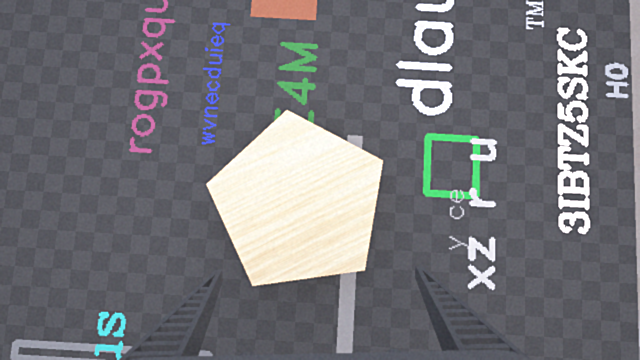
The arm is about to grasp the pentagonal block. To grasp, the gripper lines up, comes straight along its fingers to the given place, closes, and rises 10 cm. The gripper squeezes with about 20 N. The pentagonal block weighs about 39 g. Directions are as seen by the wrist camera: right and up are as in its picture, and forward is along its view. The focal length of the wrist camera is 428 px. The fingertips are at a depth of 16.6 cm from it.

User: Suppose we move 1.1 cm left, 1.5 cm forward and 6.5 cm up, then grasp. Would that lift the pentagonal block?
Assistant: No

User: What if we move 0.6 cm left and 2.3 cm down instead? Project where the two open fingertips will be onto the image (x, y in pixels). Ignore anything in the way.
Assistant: (207, 333) and (400, 329)

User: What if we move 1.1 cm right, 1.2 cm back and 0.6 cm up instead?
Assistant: (243, 267) and (451, 262)
